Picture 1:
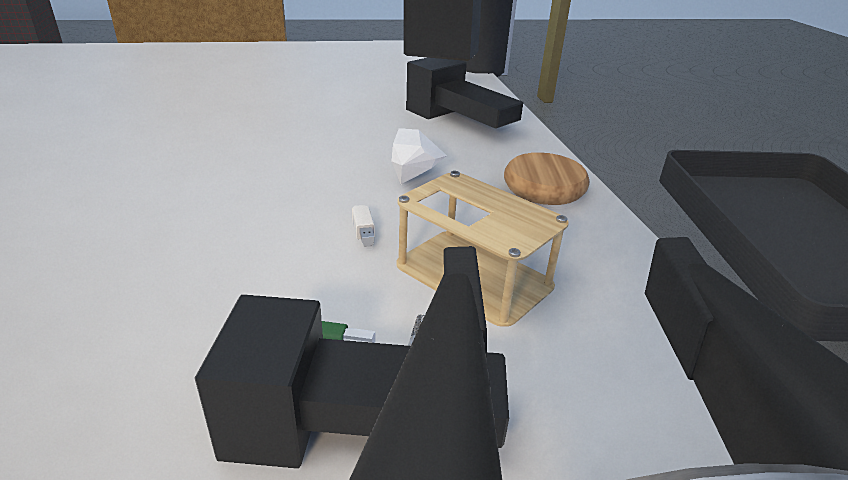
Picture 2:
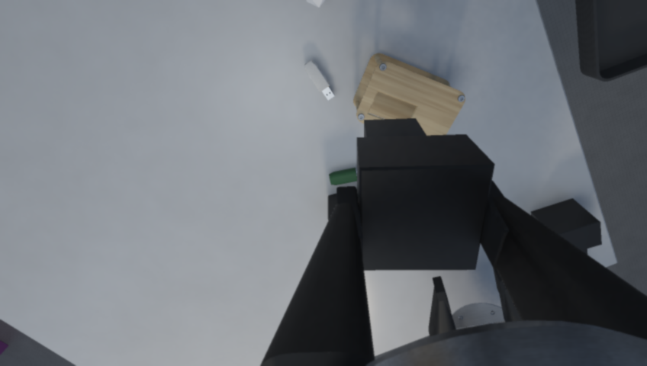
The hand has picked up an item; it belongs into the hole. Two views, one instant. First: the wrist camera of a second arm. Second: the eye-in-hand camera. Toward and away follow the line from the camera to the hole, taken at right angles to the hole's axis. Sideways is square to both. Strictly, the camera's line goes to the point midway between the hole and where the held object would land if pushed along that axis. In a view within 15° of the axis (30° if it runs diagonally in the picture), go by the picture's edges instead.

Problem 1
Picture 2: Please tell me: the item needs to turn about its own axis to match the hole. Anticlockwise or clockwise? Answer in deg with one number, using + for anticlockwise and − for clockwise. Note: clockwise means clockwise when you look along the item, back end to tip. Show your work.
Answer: Across its tip, its midline runs from (365, 131) to (412, 130)
Matched to the hole, that would run from (367, 122) to (410, 139)
So it's rolled about 23° anticlockwise
=> -23
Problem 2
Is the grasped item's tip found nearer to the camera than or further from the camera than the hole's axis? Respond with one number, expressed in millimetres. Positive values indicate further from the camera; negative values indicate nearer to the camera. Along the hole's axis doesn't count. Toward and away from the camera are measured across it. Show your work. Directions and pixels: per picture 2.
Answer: Picture 2: tip at (389, 131), hole at (392, 110)
Picture 1: tip at (441, 55), hole at (453, 206)
Let g be the gap along the axis, d the offset away from picture 2's camera, and s the offset to the right in picture 2
s ≈ -9.6 mm
In picture 2 it looks 11.7 mm out along the axis: 0.34 g + 0.94 d + 0.04 s = 11.7
In picture 1 it looks 78.4 mm out along the axis: 0.87 g - 0.48 d + 0.11 s = 78.4
Solving: g = 82.0 mm, d = -16.8 mm
=> -16.8
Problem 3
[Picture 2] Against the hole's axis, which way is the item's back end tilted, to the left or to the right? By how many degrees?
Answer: left, 1 degree
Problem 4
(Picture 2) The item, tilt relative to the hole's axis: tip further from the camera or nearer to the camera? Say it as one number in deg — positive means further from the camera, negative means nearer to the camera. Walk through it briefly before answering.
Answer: Tip at (389, 131)
50 mm back along its center line: (398, 157)
If it were straight, that would be at (402, 161)
The difference has a component of 5.0 px nearer to the camera
At about 1.52 px/mm, that's 5.0 / 1.52 = 3.3 mm
Its back end leans asin(3.3 / 50) = 4° that way, so its tip points further from the camera
=> 4
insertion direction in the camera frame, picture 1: [-0.04, 0.83, 0.56]
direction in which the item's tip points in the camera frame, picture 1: [-0.01, 0.86, 0.50]
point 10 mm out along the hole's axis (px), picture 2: (394, 113)
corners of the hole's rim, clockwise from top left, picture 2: (378, 91), (416, 106), (406, 127), (368, 113)
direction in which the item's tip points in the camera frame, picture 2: [0.05, -0.45, 0.89]
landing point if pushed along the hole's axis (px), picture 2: (375, 98)
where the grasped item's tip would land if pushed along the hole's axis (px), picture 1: (433, 192)
